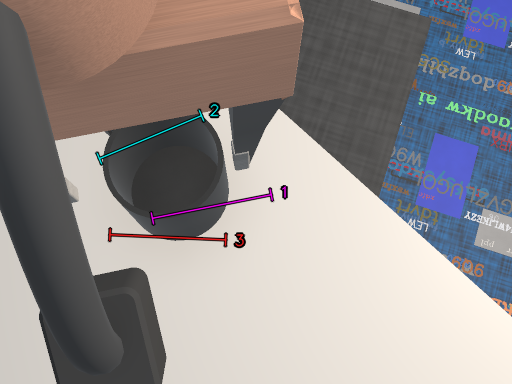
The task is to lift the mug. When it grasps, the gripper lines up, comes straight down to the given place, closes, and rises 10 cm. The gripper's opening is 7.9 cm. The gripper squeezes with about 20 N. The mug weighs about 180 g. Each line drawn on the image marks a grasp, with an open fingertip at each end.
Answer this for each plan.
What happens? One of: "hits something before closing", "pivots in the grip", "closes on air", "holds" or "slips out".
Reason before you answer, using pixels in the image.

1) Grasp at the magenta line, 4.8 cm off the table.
Open fingertips: (152, 218) and (271, 194)
Way in: a finger hits the mug at (133, 205).
Answer: hits something before closing
